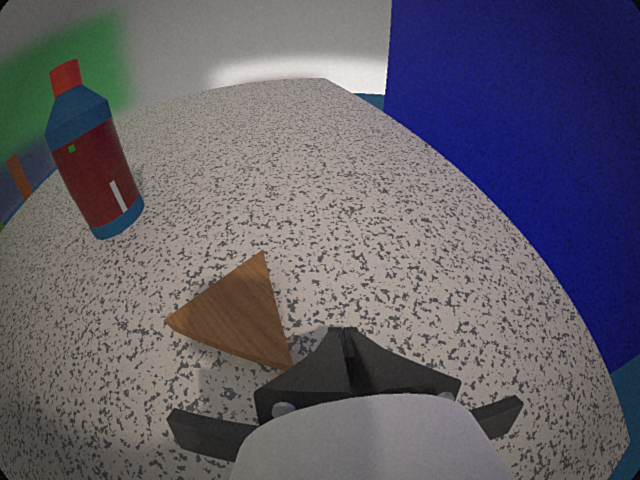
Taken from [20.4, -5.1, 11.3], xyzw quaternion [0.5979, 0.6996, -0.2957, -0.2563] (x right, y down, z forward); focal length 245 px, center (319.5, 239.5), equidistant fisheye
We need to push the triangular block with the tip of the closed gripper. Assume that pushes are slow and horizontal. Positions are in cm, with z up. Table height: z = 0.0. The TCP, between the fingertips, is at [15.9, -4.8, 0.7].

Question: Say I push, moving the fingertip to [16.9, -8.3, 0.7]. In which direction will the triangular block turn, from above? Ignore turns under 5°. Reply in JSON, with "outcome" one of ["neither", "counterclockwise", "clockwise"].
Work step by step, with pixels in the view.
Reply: The push goes from [342, 340] to [261, 348].
In the view, it goes mostly left.
The center of mass is at [238, 313].
The push's line passes below the center of mass.
Pushing left, below the center of mass, turns it clockwise.
Answer: {"outcome": "clockwise"}
